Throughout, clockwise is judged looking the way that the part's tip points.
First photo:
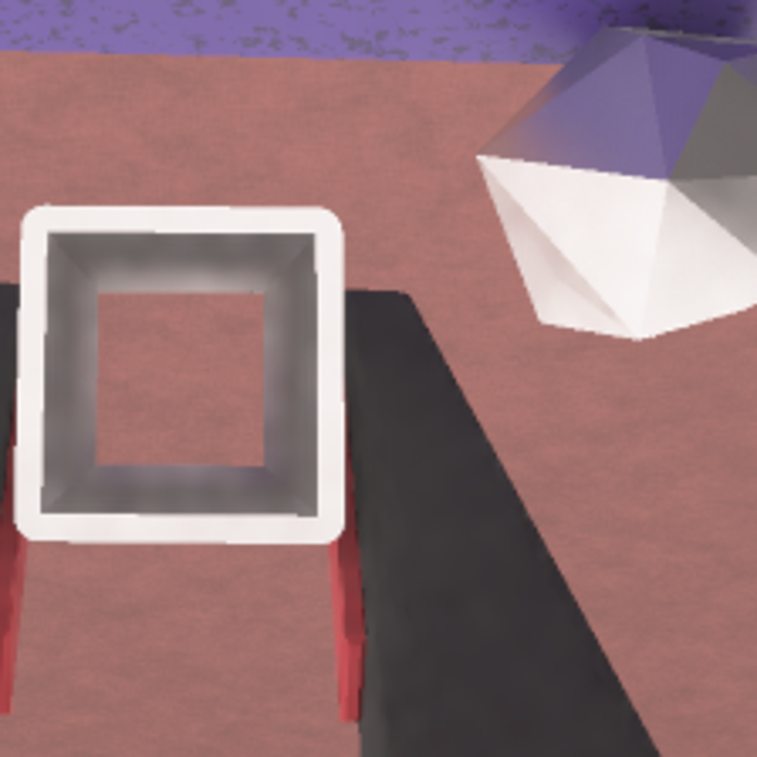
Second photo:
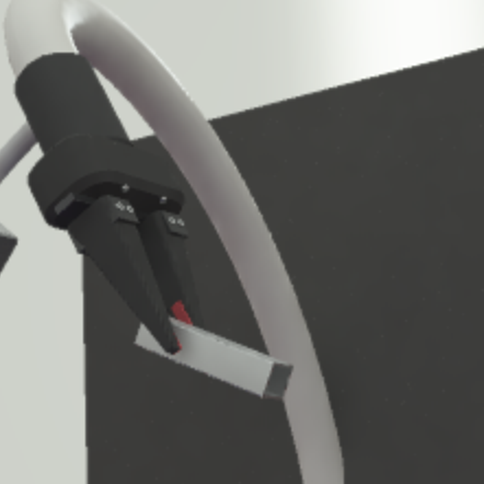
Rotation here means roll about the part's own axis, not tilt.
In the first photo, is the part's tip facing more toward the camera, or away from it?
away

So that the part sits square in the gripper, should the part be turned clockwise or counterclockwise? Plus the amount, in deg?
clockwise, 1°
